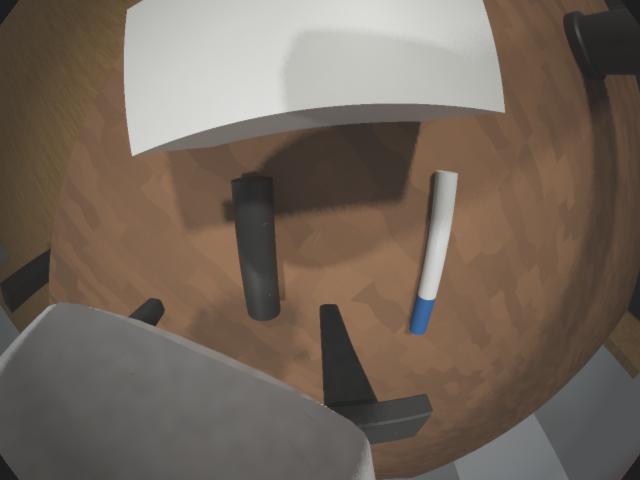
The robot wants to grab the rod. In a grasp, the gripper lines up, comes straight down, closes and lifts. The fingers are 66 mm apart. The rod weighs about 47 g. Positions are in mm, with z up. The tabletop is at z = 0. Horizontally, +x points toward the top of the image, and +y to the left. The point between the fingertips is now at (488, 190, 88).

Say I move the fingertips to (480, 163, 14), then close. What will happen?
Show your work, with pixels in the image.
Open fingertips: (258, 249) and (357, 247)
Their height above the table: 14 mm
Way in: a finger hits the rod at (253, 261).
Answer: A finger hits the rod on the way in.

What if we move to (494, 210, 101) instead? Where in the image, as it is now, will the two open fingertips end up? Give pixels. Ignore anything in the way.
(110, 305) and (257, 321)

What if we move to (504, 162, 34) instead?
(247, 223) and (367, 221)
